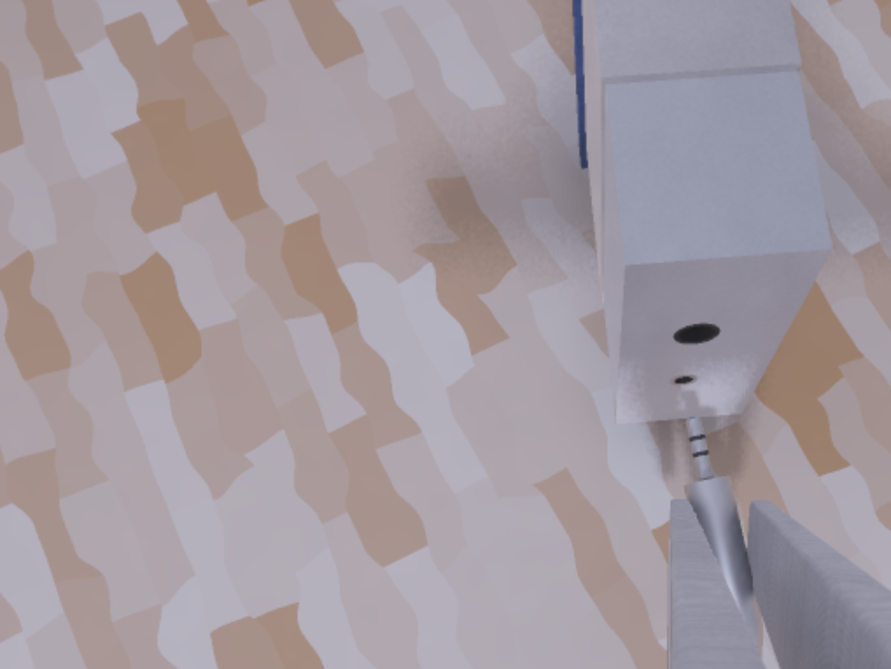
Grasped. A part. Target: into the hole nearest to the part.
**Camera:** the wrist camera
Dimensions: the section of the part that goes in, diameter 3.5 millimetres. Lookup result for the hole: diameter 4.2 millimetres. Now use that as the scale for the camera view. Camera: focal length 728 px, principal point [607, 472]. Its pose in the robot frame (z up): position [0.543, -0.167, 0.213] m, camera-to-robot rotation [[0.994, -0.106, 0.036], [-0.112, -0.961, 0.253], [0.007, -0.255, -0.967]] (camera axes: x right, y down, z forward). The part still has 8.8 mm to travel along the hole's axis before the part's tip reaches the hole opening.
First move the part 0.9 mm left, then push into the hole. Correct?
No. Tilt the part's tail end 5° left and 11° closer to the camera, pivoting on its tip. Then make that move, and push it straight in.

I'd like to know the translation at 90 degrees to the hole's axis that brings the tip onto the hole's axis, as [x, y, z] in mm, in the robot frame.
[-0.9, 0.0, -0.1]

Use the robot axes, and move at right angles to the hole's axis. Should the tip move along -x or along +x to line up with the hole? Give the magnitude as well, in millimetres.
-x, 0.9 mm

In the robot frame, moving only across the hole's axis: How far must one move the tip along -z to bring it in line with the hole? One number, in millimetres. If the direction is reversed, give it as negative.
0.1

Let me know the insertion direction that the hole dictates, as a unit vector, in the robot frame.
[0.02, 1.00, 0.00]

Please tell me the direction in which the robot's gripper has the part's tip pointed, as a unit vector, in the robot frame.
[-0.10, 0.98, 0.17]

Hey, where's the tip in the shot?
[692, 417]

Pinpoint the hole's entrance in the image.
[683, 380]

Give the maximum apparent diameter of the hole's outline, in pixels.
19 px

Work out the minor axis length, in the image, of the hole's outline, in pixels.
7 px

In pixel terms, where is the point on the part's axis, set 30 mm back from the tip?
[722, 554]

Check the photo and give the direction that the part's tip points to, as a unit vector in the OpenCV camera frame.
[-0.20, -0.98, 0.08]

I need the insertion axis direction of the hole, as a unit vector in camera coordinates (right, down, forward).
[-0.09, -0.96, 0.25]

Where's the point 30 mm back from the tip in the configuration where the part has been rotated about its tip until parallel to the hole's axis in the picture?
[710, 555]

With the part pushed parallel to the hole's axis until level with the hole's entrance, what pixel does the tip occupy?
[687, 379]
